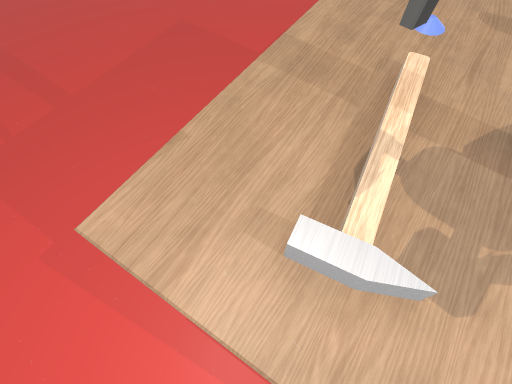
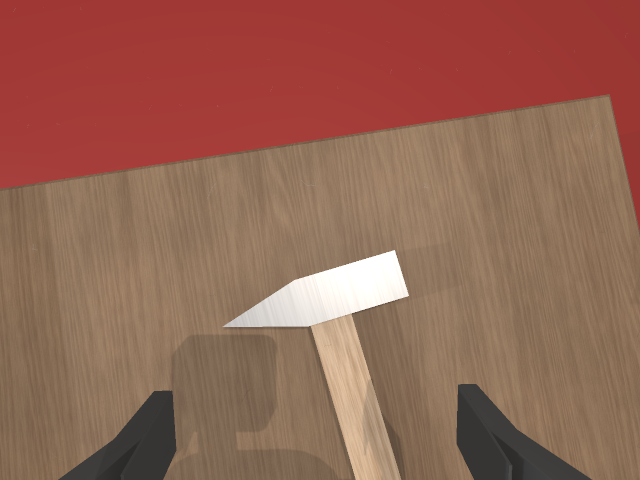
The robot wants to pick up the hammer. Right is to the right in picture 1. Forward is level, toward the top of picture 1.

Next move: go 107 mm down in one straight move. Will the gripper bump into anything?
No
